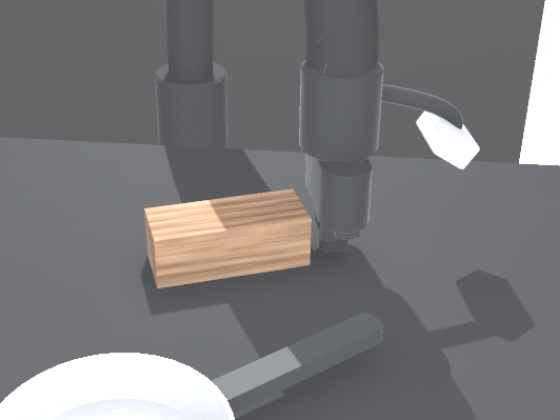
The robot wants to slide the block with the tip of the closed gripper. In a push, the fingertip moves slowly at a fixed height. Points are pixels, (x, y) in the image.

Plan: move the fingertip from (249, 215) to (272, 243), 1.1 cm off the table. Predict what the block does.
It slides, and turns clockwise by about 35° (seen from above).

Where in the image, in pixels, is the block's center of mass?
(227, 237)

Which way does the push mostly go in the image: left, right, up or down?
down
